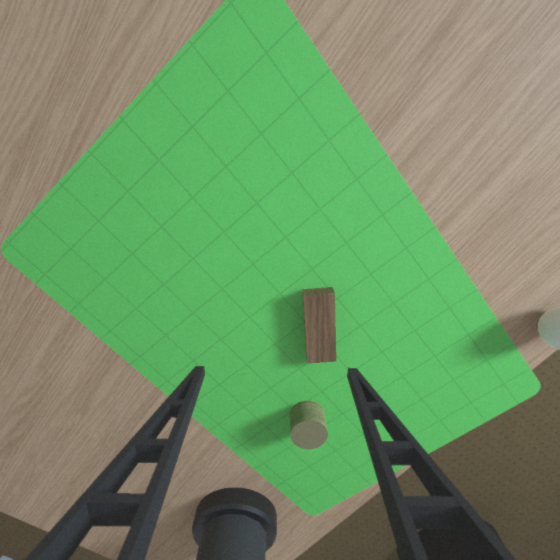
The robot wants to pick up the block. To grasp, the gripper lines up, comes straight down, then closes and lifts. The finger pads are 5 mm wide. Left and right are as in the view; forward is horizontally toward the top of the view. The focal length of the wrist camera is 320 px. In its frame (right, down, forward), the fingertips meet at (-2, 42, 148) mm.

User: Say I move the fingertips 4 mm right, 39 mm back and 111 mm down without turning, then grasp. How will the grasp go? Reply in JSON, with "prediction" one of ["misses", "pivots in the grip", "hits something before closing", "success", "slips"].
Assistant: {"prediction": "hits something before closing"}
